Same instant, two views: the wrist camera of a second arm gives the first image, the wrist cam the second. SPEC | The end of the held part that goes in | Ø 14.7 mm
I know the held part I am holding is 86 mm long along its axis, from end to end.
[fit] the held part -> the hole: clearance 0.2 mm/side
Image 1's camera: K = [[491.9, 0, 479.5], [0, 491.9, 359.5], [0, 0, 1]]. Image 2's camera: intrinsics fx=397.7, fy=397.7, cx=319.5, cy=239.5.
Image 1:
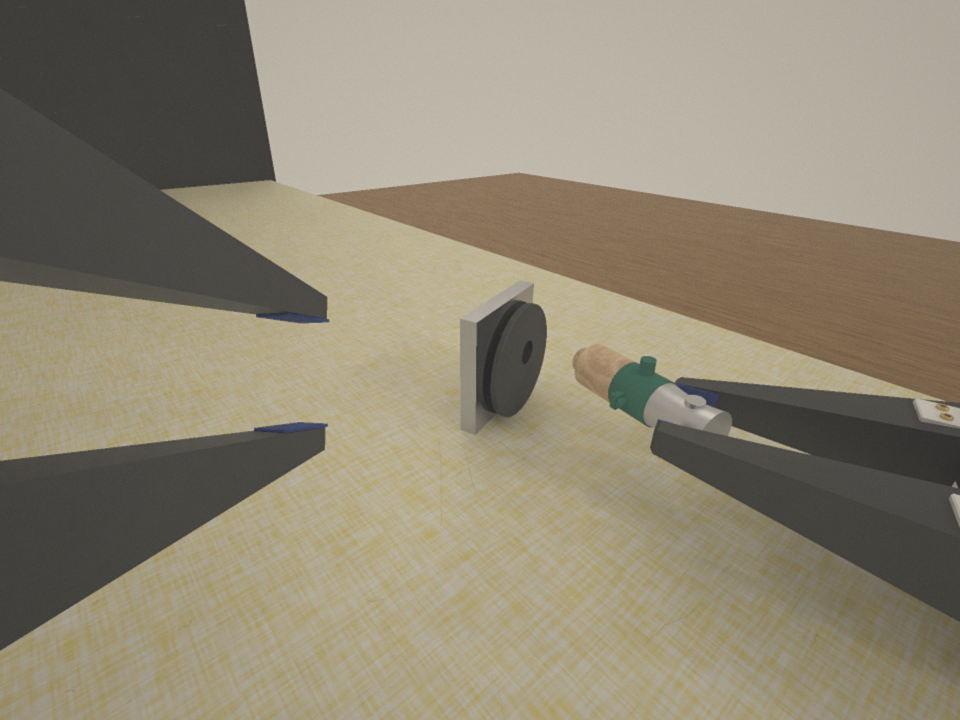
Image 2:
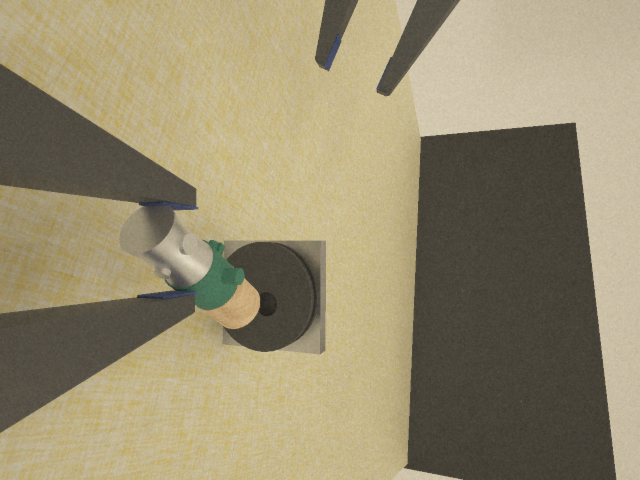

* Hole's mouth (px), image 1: [527, 352]
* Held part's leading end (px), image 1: [581, 358]
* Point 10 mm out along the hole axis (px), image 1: [542, 356]
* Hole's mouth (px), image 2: [266, 304]
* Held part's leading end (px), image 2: [245, 312]
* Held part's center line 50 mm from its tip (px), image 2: [197, 270]
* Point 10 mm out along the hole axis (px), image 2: [258, 306]
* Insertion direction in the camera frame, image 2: [0.35, 0.03, 0.94]
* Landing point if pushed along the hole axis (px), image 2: [273, 304]
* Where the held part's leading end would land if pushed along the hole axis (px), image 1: [527, 345]
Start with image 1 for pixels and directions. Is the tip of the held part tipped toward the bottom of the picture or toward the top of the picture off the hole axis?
Up
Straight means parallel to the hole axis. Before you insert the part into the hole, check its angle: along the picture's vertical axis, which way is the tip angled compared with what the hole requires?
Up
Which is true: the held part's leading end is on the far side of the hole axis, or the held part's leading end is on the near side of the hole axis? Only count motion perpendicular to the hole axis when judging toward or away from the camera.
Near side
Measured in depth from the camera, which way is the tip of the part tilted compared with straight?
Away from the camera
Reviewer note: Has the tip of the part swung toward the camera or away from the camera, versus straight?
The tip has swung 27° away from the camera.
